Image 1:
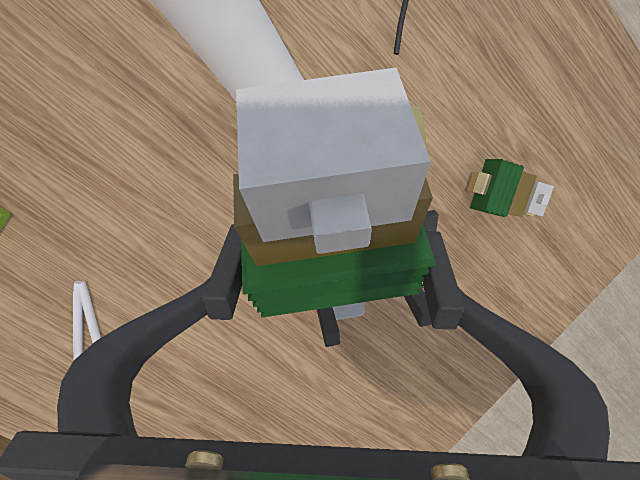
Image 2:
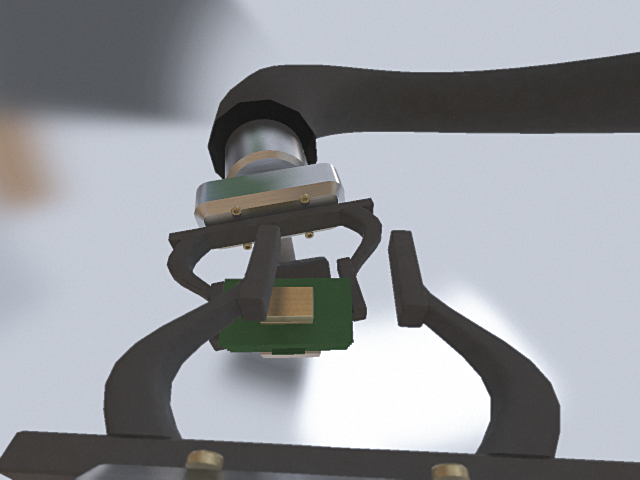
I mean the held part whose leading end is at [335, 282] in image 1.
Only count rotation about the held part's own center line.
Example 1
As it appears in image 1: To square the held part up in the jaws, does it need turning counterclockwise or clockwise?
clockwise
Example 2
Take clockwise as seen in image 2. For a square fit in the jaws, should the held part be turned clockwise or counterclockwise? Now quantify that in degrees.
11 degrees counterclockwise
